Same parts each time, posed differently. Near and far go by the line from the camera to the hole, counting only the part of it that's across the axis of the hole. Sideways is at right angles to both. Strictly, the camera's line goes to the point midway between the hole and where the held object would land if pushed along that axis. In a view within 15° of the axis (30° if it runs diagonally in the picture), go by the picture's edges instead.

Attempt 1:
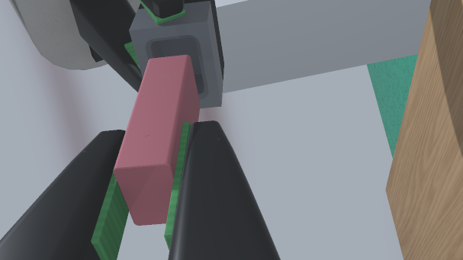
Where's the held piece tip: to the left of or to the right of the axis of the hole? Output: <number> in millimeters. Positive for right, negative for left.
0.0
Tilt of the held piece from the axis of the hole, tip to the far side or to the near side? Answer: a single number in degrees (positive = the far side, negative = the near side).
0
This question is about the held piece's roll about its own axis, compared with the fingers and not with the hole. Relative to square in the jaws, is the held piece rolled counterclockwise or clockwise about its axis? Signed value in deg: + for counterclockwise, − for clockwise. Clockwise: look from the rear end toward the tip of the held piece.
0
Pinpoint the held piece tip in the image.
(175, 83)
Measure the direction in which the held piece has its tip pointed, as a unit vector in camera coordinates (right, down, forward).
[0.01, -0.69, 0.72]

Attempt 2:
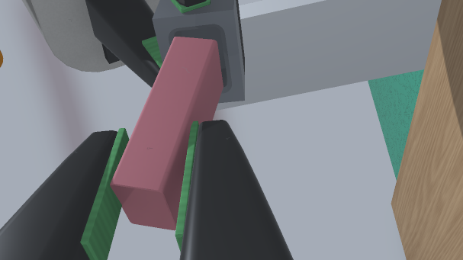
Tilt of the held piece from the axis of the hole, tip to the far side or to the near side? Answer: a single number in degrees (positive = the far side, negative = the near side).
-19
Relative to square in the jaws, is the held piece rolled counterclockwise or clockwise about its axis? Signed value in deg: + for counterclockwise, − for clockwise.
-3
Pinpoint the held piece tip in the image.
(199, 63)
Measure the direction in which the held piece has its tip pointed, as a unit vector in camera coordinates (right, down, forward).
[0.21, -0.83, 0.51]

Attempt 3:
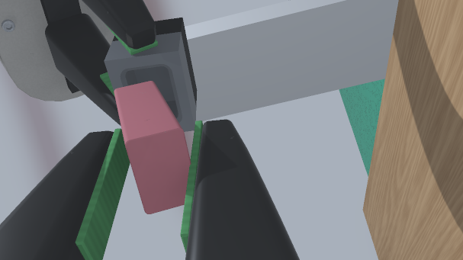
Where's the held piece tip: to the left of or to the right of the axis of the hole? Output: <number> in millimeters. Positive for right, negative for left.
-2.2
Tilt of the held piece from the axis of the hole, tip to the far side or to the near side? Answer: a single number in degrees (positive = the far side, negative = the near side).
17
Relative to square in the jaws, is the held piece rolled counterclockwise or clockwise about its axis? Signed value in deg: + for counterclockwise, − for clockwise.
3
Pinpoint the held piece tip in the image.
(141, 112)
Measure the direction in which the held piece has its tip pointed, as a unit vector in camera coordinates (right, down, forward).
[-0.28, -0.42, 0.86]

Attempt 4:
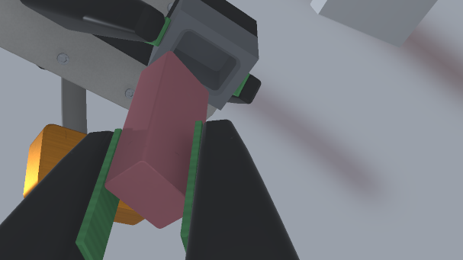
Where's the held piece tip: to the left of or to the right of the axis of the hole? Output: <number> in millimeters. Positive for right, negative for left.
-6.6
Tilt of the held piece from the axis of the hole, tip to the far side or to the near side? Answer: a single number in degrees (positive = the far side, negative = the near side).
0
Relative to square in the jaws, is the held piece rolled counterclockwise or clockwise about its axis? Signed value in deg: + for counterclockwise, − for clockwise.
30
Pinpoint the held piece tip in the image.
(175, 83)
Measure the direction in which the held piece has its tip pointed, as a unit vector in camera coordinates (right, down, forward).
[0.01, -0.69, 0.72]

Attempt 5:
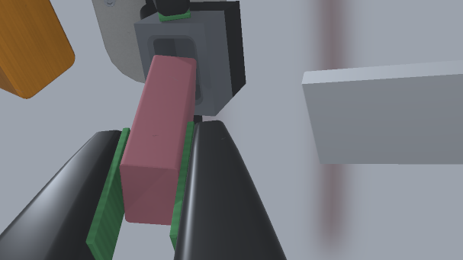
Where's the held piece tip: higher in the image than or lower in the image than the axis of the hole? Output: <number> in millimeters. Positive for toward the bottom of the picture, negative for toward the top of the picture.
2.6
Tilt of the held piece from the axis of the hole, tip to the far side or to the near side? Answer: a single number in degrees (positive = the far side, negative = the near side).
10
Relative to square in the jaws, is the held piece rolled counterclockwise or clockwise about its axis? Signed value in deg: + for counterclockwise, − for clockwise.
-12
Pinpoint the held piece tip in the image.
(174, 84)
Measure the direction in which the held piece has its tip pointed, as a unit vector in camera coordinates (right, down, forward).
[0.01, -0.69, 0.72]

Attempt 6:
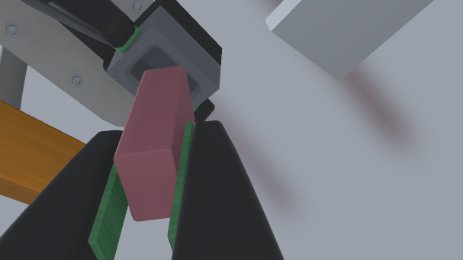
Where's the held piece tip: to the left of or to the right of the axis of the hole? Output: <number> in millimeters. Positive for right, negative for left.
2.9
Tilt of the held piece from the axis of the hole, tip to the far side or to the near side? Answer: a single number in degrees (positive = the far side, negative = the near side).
8
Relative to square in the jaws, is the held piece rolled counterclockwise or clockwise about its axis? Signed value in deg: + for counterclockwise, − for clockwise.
0
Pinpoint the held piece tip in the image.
(170, 95)
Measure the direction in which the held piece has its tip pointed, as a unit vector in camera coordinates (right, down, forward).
[-0.04, -0.59, 0.81]

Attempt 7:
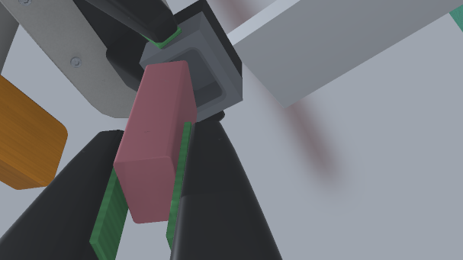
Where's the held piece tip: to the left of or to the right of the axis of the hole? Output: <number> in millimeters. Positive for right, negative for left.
-5.4
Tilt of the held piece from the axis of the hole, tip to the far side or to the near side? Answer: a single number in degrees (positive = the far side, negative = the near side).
3
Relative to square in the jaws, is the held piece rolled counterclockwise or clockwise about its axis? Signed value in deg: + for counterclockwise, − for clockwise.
0
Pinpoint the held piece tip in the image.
(172, 90)
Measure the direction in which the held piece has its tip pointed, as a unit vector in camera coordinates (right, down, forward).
[-0.02, -0.64, 0.77]

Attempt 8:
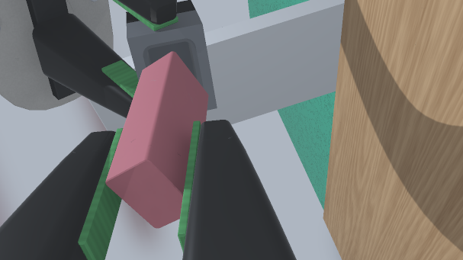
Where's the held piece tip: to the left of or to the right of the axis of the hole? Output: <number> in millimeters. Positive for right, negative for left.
-0.3
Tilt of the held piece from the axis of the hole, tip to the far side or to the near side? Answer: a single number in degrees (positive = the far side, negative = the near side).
-5
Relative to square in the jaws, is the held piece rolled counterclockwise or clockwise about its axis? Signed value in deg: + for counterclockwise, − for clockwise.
26
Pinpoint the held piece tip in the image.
(176, 83)
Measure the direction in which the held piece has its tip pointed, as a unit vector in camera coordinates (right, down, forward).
[0.01, -0.69, 0.72]
